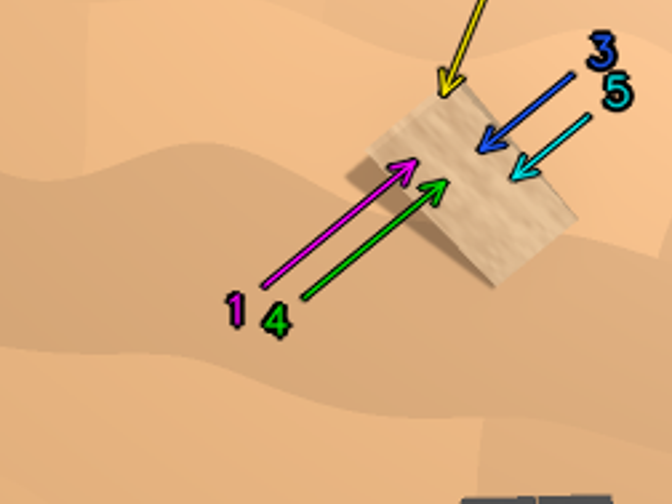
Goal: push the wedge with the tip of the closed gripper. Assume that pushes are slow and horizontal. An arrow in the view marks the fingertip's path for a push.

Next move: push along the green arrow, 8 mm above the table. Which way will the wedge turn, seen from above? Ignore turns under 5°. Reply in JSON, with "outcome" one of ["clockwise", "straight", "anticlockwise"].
{"outcome": "straight"}
